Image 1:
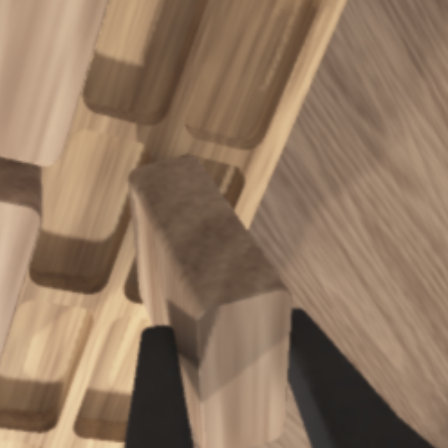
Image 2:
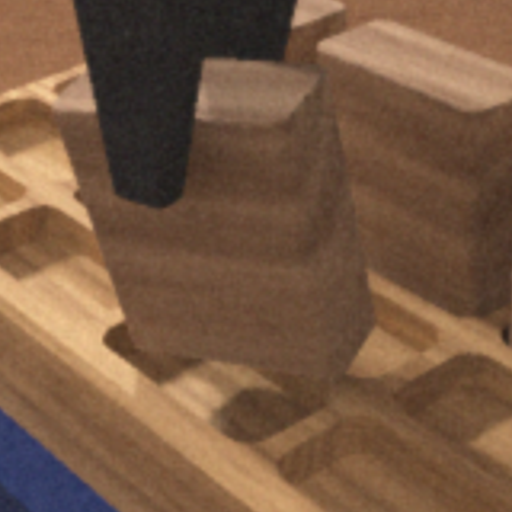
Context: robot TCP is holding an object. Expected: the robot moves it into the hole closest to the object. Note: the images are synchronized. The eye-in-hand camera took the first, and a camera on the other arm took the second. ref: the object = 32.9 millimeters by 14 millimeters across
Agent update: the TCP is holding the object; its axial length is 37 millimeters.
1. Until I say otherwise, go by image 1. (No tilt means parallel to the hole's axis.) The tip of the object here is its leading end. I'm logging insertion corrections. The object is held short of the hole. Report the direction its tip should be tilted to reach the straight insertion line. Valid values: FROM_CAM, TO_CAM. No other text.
FROM_CAM
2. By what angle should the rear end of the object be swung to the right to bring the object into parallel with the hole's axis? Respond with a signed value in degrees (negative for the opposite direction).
-5
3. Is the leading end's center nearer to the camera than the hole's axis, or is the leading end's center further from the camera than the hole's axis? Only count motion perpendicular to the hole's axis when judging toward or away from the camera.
Nearer
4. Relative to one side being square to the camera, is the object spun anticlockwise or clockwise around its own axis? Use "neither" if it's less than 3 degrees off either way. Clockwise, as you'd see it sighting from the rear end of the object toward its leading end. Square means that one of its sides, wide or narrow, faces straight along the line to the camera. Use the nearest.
Clockwise
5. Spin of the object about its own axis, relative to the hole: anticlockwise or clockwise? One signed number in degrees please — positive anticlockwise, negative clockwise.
+24
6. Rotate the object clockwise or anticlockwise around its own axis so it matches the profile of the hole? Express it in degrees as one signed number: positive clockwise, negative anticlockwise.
+24
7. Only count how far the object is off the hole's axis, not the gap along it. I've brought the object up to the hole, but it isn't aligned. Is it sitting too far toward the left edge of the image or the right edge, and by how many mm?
The left edge, 2.4 mm
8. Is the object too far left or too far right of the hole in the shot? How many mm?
Left, 2.4 mm
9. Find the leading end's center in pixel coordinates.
(168,231)
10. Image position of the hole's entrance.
(183,236)
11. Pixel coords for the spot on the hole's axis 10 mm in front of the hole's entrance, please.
(193,264)
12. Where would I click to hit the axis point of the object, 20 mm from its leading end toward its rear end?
(204,300)
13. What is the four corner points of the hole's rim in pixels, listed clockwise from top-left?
(173,150), (251,169), (191,313), (118,300)
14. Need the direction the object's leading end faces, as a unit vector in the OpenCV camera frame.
[-0.27, -0.47, 0.84]
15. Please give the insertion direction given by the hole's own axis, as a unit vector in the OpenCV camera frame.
[-0.15, -0.39, 0.91]
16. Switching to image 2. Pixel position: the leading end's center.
(252,332)
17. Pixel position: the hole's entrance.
(213,365)
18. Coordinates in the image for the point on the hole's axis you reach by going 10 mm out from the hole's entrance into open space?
(206,304)
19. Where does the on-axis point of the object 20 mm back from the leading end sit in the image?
(219,209)
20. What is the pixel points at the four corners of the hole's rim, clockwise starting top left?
(91,336), (185,291), (344,396), (246,451)
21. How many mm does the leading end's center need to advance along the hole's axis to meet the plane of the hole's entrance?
4.3 mm
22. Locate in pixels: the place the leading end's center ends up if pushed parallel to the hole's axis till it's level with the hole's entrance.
(254,358)
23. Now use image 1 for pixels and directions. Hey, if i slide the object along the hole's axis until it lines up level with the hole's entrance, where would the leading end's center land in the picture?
(164,220)
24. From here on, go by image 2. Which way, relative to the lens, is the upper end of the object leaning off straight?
Toward the lens
